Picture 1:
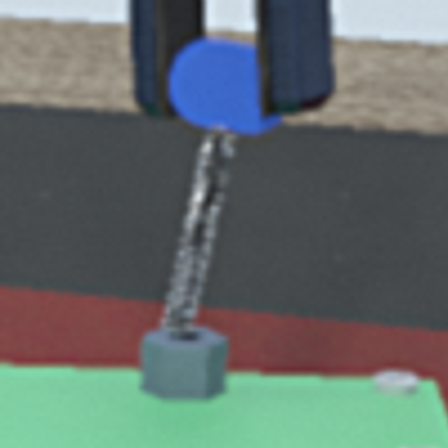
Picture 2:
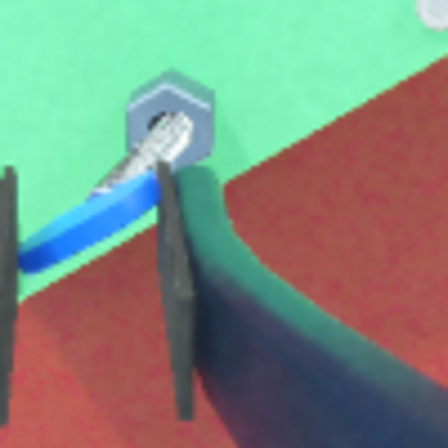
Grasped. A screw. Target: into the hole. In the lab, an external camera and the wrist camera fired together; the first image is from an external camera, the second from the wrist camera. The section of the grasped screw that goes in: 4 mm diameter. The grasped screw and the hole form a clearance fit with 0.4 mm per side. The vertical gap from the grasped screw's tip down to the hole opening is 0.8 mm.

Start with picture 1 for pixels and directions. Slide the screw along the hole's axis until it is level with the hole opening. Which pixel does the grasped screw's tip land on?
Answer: [176, 335]
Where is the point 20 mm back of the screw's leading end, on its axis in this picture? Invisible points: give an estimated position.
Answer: [209, 183]
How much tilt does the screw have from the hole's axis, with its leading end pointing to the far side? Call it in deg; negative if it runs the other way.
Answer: +5
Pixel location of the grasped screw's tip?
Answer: [176, 329]
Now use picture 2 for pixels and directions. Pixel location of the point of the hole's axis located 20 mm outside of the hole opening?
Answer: [152, 187]
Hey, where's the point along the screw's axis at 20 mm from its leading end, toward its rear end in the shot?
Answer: [126, 182]
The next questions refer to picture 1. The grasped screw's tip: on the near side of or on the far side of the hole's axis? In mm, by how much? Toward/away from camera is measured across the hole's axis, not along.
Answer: 0 mm
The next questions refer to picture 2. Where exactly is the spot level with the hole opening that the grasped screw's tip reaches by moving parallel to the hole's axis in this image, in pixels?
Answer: [177, 127]
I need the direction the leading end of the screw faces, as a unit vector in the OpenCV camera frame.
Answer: [0.25, -0.37, 0.90]
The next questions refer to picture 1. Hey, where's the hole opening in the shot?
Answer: [185, 335]
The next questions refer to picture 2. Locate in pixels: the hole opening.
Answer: [168, 132]
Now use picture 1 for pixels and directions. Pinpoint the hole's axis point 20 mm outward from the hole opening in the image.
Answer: [194, 183]
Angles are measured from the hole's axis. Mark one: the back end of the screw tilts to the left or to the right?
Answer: right
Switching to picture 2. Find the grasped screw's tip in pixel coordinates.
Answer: [176, 129]
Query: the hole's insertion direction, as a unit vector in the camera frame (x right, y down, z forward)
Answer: [0.07, -0.38, 0.92]
